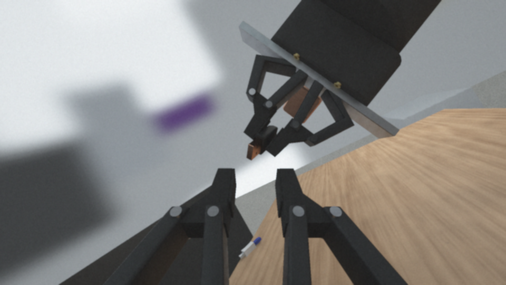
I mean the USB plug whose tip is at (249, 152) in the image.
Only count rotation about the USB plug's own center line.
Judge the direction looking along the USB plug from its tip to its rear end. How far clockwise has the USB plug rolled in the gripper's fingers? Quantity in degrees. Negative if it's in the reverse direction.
-19
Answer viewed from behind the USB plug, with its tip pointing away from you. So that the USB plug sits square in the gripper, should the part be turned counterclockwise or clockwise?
counterclockwise
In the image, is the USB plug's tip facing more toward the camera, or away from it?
toward
